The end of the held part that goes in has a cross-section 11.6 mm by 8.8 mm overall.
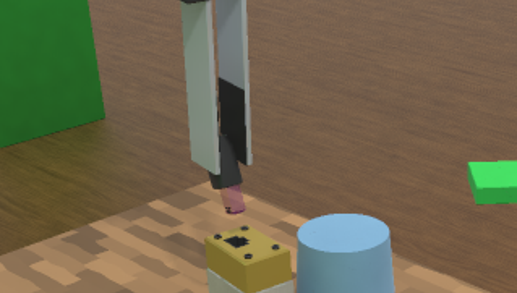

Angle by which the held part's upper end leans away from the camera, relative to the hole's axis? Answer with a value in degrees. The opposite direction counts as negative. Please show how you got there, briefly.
If it were straight, the held part would be seen about 66° from end-on
It's seen about 82° from end-on
Its upper end leans 82 - 66 = 16° farther from the camera, so its tip points closer to the camera
Answer: 16
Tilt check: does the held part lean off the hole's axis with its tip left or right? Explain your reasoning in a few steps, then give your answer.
Tip at (235, 212)
20 mm back along its center line: (225, 176)
If it were straight, that would be at (232, 178)
The difference has a component of 6.6 px left
At about 1.91 px/mm, that's 6.6 / 1.91 = 3.5 mm
Its upper end leans asin(3.5 / 20) = 10° that way, so its tip points right
Answer: Right
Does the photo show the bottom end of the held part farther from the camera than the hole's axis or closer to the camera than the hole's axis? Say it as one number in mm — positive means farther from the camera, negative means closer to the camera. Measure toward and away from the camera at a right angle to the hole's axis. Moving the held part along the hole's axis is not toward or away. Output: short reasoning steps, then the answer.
Tip at (235, 212), hole at (236, 242)
Gap along the axis ≈ 15.6 mm
Pushed straight in, it lands at (237, 238)
Its miss has a component of 3.0 px farther from the camera
Scale that way ≈ 0.79 px/mm
Offset = 3.0 / 0.79 = 3.8 mm
Answer: 3.8
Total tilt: 19°
